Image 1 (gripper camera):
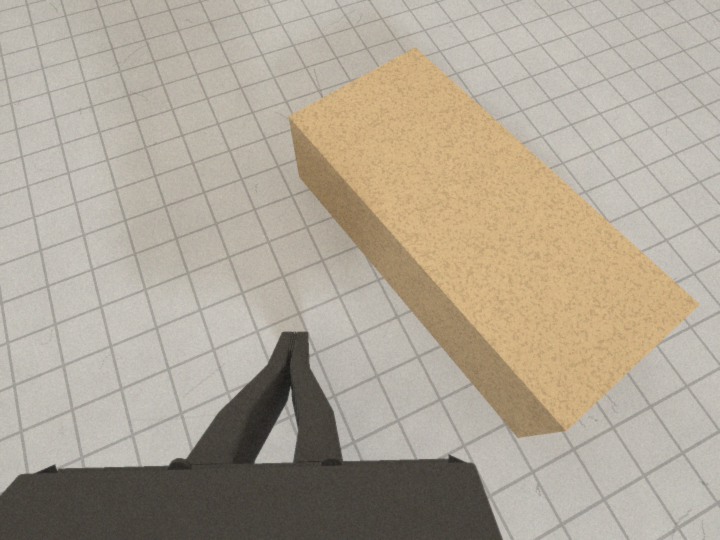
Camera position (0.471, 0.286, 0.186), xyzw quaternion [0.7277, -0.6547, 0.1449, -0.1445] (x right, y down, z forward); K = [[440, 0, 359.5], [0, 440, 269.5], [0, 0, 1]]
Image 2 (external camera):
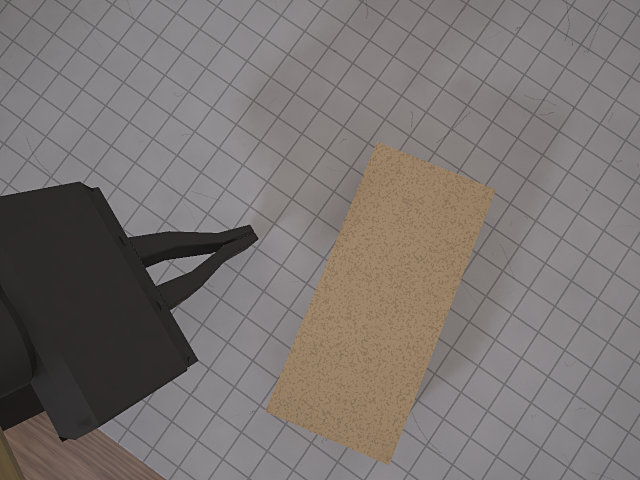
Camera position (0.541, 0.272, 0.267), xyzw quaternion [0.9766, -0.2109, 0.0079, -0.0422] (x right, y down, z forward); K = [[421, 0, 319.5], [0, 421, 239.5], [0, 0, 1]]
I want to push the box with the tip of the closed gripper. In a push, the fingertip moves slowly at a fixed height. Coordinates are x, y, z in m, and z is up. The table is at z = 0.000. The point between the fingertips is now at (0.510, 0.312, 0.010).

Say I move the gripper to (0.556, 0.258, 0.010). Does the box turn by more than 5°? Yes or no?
No

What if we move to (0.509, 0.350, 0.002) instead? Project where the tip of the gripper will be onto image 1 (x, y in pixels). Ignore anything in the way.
(208, 347)
